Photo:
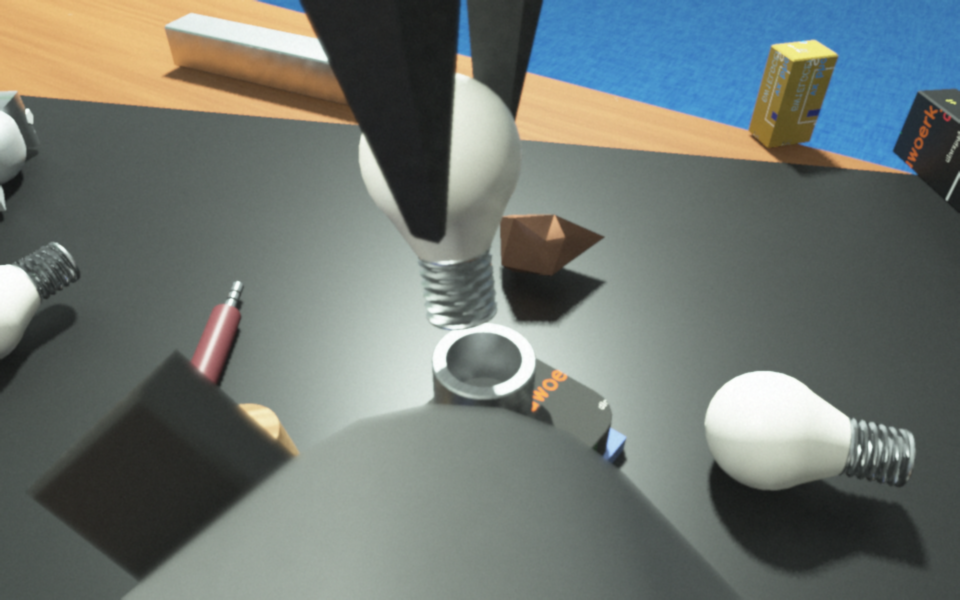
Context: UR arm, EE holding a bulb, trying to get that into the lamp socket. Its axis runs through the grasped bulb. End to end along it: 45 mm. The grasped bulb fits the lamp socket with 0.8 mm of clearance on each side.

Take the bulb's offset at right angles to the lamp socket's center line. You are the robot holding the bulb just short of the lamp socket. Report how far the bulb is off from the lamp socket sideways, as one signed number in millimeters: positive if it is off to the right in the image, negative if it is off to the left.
-4.2 mm

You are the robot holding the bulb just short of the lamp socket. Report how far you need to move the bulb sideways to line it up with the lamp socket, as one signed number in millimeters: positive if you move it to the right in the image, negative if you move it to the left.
+4.2 mm

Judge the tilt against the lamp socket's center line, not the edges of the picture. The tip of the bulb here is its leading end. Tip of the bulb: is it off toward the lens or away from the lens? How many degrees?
Toward the lens, 15°

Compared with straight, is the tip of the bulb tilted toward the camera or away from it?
The tip is tilted 15° toward the camera.

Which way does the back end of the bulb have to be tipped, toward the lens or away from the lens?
Toward the lens

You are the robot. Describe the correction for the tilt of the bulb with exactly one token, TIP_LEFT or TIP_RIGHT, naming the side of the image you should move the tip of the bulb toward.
TIP_LEFT

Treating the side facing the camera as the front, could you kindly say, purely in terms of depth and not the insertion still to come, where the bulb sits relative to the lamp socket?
Behind it

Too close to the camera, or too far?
Too far.
